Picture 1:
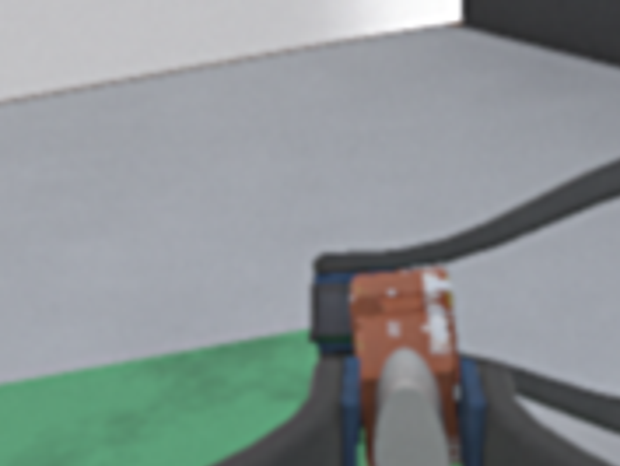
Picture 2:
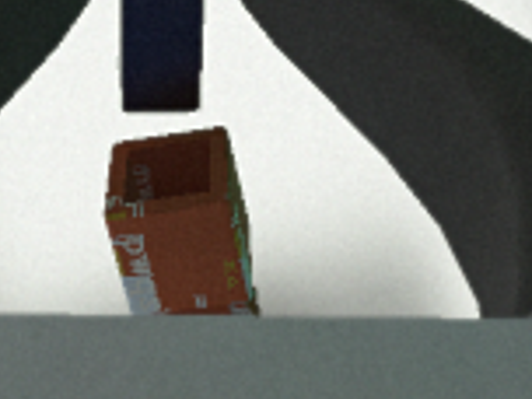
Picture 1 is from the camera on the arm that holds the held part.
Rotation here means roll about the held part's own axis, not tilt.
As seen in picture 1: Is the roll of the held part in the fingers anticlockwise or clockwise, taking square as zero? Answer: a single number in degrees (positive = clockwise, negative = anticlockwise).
-6
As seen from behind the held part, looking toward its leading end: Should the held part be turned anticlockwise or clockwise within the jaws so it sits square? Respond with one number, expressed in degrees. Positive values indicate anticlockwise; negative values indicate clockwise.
-6
